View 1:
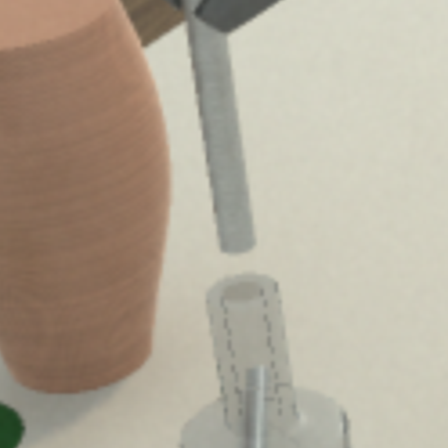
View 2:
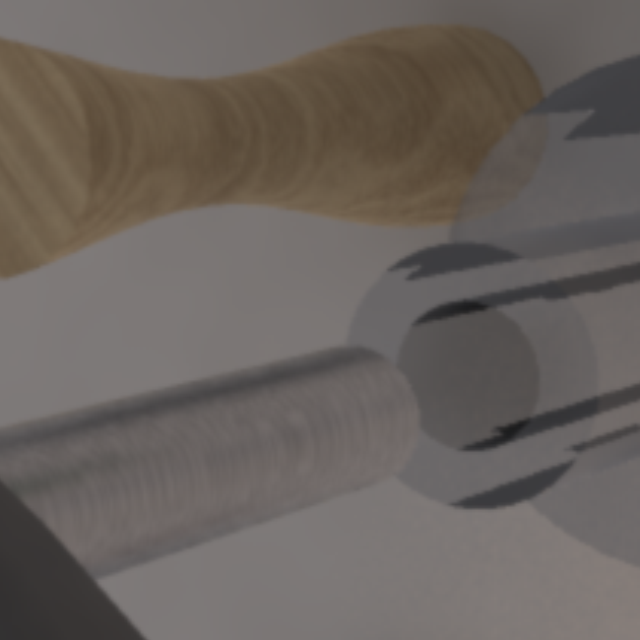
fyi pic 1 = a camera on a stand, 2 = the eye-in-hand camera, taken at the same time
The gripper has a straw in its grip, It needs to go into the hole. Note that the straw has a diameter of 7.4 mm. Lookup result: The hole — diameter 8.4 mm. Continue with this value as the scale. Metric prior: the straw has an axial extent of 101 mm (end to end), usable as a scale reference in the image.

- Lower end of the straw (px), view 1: (238, 245)
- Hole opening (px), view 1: (242, 291)
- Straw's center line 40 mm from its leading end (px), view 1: (210, 57)
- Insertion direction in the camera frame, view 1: [0.07, 0.84, 0.54]
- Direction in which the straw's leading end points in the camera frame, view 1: [0.06, 0.84, 0.54]
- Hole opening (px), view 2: (466, 376)
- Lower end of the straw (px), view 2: (353, 415)
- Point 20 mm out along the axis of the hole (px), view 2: (286, 424)
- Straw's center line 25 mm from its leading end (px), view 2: (81, 494)
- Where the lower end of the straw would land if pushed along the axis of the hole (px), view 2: (449, 389)
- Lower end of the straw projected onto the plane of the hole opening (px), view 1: (245, 294)

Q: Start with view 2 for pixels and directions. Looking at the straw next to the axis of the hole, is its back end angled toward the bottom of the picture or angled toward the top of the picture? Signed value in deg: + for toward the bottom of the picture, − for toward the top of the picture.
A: 0

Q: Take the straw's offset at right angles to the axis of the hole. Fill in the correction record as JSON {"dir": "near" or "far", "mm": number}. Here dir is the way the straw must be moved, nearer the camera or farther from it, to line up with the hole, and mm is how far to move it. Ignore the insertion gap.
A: {"dir": "near", "mm": 1}

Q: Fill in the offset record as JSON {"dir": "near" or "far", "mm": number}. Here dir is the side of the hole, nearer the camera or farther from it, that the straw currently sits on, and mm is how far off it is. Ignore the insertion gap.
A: {"dir": "far", "mm": 1}

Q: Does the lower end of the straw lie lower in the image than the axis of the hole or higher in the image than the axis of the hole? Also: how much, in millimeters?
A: 0 mm
